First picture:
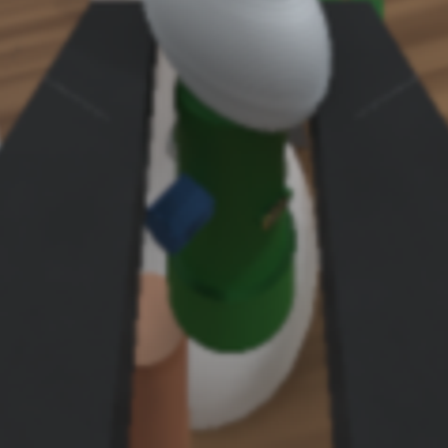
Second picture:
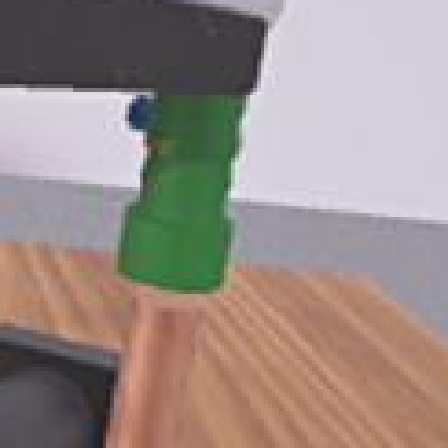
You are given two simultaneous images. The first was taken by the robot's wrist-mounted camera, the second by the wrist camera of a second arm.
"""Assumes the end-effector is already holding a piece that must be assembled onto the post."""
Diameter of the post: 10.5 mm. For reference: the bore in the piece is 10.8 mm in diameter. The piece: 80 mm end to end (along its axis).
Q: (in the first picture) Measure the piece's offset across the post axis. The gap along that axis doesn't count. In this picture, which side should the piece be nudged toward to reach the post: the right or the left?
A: It should be nudged toward the left.
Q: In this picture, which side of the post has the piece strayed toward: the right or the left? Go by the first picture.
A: It has strayed toward the right.
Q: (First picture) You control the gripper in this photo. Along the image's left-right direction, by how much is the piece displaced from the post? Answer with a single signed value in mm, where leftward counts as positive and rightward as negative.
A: -10.4 mm
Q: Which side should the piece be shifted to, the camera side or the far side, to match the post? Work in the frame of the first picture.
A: The far side, 1.0 mm.
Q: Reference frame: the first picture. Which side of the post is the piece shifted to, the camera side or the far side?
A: The camera side, 1.0 mm.
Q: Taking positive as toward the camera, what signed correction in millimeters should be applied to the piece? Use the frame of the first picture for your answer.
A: -1.0 mm
